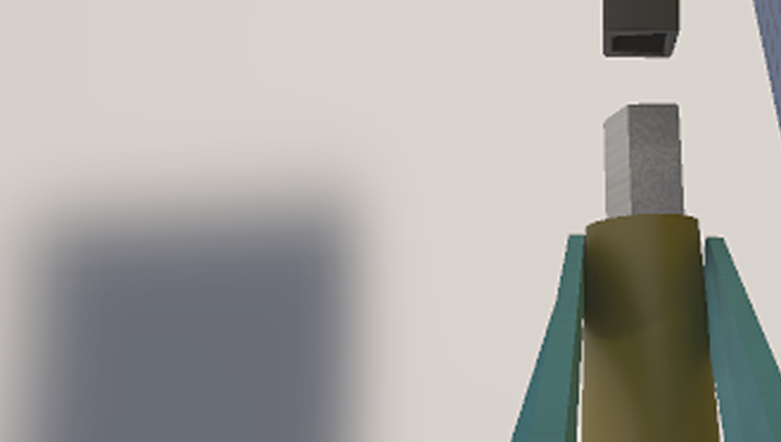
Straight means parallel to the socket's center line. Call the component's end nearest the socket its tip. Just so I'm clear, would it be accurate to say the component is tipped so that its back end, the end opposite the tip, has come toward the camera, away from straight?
Yes
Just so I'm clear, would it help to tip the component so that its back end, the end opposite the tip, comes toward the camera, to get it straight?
No
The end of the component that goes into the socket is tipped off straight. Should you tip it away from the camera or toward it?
toward
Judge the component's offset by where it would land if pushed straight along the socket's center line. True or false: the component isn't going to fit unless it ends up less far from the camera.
True
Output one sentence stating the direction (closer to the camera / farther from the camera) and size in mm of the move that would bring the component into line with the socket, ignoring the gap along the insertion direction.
Move it 5.8 mm closer to the camera.
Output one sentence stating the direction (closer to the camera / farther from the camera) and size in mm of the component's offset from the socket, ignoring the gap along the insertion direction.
The component is 5.8 mm farther from the camera.
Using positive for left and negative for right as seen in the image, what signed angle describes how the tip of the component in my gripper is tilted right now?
2°
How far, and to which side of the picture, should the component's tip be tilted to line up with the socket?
2° to the right
